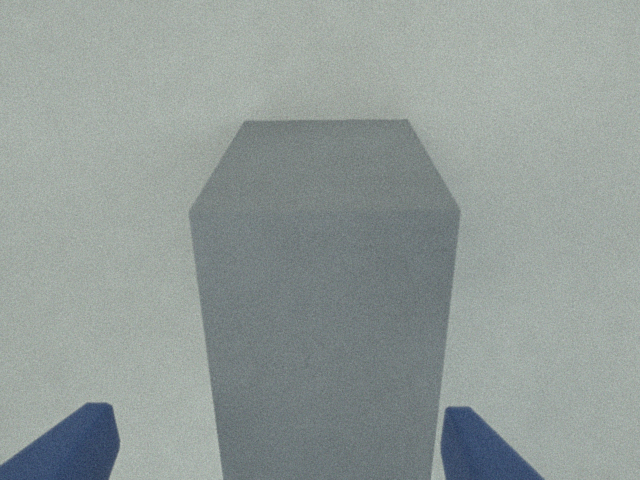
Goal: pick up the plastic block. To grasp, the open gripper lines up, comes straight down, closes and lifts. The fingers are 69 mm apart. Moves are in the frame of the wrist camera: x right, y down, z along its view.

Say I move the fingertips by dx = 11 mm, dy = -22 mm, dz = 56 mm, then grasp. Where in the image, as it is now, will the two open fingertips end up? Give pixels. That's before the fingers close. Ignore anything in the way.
(218, 293) and (436, 294)

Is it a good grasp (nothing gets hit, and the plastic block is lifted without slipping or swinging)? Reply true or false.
true

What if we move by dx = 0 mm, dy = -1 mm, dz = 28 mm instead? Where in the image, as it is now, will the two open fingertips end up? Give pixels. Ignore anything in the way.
(157, 382) and (417, 385)

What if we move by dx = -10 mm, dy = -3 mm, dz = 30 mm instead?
(122, 372) and (378, 374)
